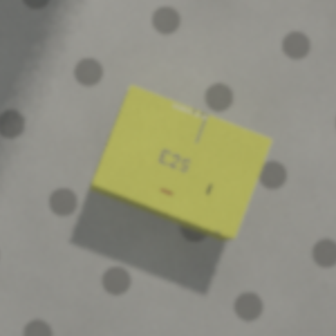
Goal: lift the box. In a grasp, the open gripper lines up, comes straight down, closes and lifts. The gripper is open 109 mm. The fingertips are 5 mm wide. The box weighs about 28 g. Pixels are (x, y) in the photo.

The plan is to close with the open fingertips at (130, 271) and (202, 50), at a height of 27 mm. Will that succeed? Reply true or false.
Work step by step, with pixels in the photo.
Way in: clear.
The fingers overlap it by 5 mm from their tips.
Width at the pads: 49 mm
Once gripped, the pads press on it head-on.
Weight: about 28 g
Center of mass: (177, 165), 7 mm horizontally from the middle of where it's gripped
The pads can hold that.
Answer: true
